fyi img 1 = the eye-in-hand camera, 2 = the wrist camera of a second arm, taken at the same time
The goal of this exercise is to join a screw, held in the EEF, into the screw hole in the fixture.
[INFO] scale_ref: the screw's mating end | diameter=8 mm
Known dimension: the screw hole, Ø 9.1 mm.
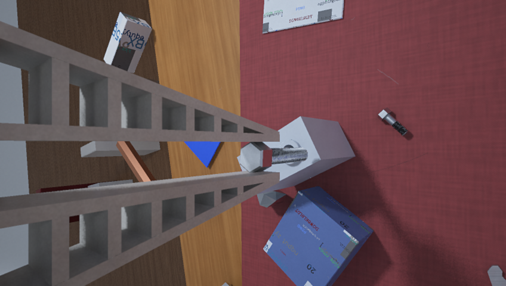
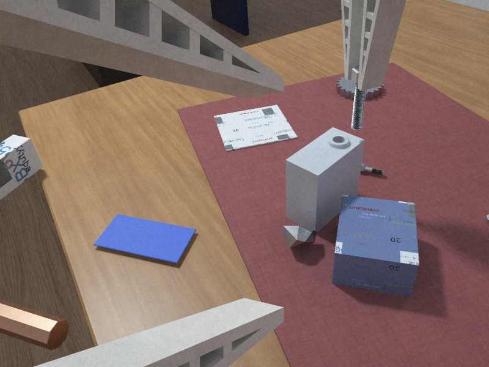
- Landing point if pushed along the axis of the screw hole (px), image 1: [308, 154]
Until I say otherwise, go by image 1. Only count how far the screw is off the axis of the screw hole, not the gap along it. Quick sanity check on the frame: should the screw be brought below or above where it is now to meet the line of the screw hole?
Above
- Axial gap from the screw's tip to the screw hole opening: 0.0075 m
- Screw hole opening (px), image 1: [288, 152]
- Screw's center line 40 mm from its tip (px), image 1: [258, 157]
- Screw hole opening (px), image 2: [338, 139]
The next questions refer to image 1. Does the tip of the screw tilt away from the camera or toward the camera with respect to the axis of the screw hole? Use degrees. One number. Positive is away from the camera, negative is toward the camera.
0
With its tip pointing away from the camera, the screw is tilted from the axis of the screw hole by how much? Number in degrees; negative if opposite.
0
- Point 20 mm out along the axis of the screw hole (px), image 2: [340, 115]
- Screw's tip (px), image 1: [302, 154]
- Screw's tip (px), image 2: [356, 127]
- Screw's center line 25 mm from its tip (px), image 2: [359, 96]
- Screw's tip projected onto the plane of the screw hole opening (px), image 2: [355, 136]
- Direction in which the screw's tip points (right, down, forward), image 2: [0.06, 0.79, 0.62]
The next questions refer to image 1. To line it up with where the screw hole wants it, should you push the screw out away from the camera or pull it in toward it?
Push out
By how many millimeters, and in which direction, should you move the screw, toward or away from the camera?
13.1 mm away from the camera
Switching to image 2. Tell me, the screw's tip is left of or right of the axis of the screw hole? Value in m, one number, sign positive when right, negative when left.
0.0117
